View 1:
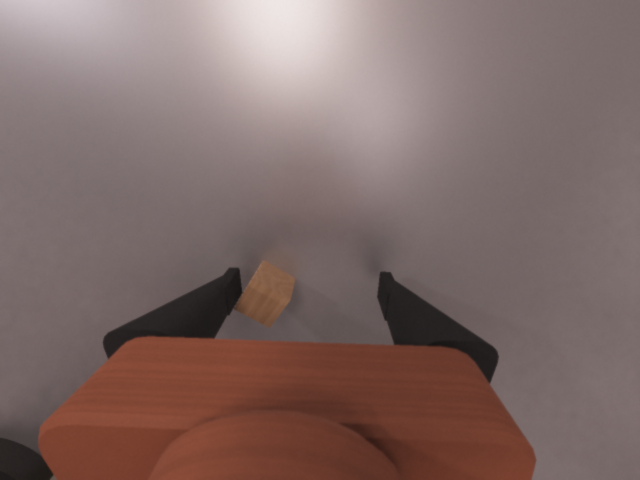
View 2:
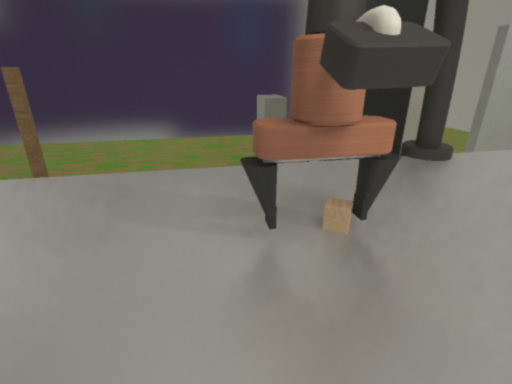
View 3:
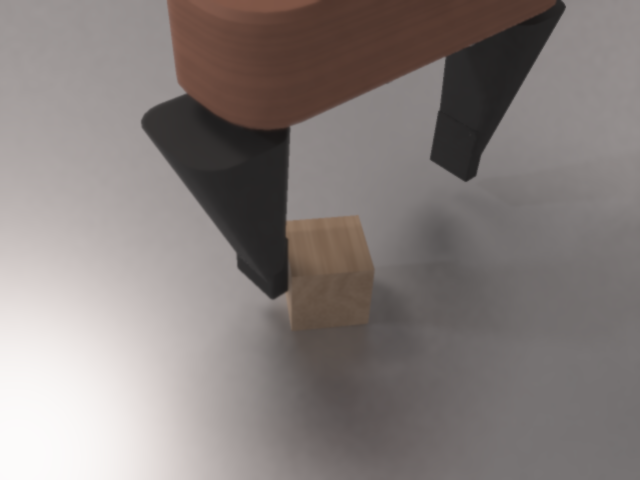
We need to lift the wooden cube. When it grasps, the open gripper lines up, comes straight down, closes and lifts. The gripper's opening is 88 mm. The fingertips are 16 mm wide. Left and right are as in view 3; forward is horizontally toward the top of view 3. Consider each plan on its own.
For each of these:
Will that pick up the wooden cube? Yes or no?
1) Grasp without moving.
No
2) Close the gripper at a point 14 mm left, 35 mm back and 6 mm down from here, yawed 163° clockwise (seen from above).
Yes
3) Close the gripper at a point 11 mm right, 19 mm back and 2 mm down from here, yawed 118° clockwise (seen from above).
No
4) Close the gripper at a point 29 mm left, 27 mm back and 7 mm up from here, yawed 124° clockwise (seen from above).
Yes
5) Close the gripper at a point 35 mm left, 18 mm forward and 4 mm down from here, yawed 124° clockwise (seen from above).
No
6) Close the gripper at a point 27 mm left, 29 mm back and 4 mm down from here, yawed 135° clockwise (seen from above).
Yes
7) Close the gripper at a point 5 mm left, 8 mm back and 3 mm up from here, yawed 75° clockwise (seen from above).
No
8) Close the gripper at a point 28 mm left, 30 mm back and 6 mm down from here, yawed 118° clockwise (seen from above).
Yes
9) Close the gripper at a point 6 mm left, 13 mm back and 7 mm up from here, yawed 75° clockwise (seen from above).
No
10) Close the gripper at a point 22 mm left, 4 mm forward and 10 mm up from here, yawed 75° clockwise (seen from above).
No
